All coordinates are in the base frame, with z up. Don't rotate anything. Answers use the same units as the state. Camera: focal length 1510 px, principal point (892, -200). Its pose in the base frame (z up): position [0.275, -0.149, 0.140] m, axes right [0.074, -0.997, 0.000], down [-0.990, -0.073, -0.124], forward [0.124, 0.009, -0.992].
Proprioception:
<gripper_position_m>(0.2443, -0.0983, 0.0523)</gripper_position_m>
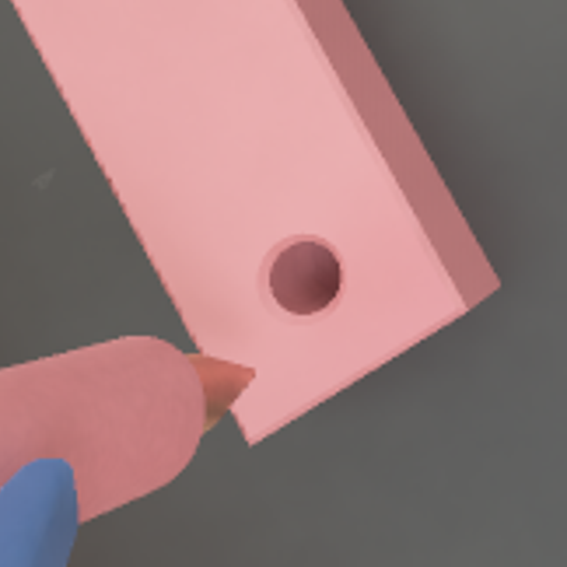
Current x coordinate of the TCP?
0.2443

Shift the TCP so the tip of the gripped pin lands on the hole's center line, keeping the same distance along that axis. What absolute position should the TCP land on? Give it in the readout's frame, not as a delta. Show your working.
Now at (0.2443, -0.0983, 0.0523)
Move by (0.0058, -0.0005, 0.0000)
x: 0.2443 + 0.0058 = 0.2501
y: -0.0983 - 0.0005 = -0.0988
z: 0.0523 + 0.0000 = 0.0523
So: (0.2501, -0.0988, 0.0523)

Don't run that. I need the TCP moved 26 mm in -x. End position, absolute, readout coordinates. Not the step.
(0.2183, -0.0983, 0.0523)
